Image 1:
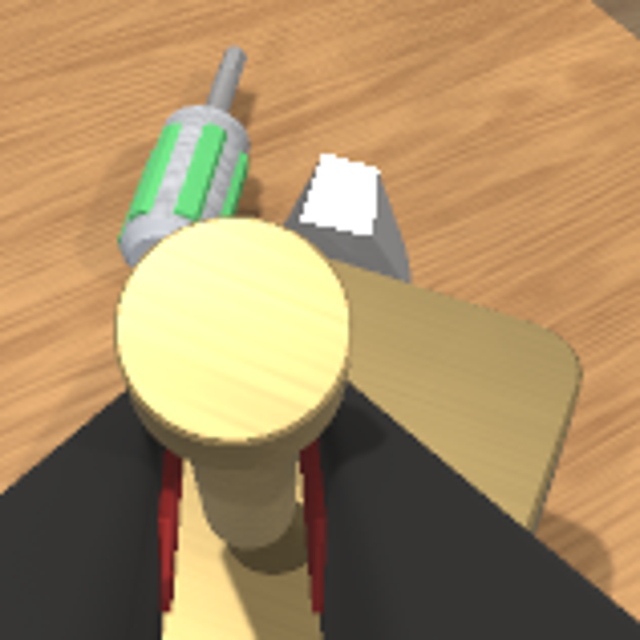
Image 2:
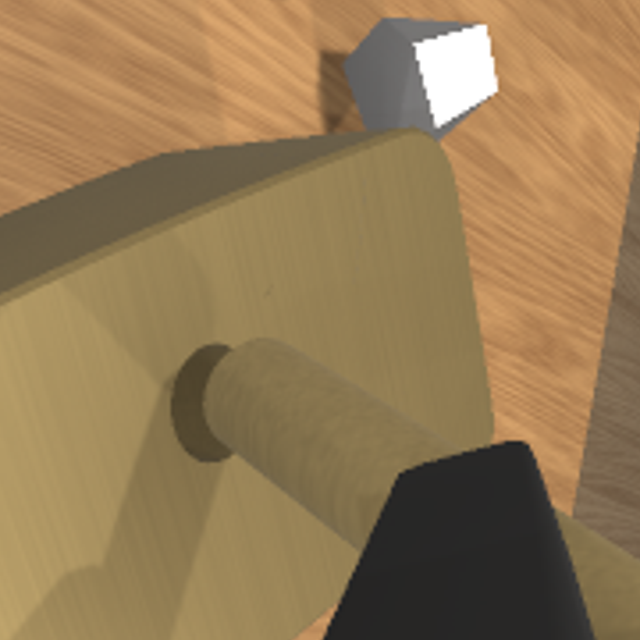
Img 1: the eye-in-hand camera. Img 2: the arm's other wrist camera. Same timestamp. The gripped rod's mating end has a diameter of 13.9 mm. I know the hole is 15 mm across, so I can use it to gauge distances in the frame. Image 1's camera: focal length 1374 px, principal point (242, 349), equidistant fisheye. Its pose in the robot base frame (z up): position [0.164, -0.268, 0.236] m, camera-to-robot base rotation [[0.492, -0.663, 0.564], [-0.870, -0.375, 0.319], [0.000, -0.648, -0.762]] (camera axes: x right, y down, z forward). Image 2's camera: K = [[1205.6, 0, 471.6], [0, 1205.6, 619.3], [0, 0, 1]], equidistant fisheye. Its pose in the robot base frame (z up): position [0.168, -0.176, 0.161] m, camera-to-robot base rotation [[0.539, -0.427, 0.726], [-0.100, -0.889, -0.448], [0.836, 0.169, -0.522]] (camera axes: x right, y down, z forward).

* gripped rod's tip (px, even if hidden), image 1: (249, 504)
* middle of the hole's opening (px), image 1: (272, 534)
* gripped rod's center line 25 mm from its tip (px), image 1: (245, 469)
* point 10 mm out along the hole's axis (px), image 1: (274, 498)
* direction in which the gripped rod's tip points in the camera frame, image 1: [0.02, 0.30, 0.96]
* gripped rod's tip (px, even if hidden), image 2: (253, 391)
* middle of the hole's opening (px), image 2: (214, 403)
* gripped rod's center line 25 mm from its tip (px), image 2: (366, 470)
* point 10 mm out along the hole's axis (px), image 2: (273, 407)
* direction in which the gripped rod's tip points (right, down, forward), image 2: [-0.60, -0.46, 0.66]
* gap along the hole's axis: 10 mm
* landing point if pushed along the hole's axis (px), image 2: (196, 388)
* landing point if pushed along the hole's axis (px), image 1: (248, 539)
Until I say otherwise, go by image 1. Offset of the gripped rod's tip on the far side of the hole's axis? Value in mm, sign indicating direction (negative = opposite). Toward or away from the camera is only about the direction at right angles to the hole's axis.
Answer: -1
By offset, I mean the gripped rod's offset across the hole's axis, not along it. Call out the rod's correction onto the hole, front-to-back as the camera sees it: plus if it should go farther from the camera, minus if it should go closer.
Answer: +1 mm
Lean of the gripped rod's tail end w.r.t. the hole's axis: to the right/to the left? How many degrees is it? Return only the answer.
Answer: 1 degree left
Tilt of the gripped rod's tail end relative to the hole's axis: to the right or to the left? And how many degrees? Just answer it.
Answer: 1 degree left
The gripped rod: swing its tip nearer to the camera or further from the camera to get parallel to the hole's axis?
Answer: nearer
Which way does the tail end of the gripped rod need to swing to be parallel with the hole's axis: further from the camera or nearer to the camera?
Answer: further
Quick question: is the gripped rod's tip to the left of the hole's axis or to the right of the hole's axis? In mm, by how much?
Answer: 4 mm left
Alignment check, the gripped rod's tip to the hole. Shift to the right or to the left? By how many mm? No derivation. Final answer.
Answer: 4 mm right
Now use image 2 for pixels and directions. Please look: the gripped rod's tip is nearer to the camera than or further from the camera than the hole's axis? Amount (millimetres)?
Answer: 3 mm nearer
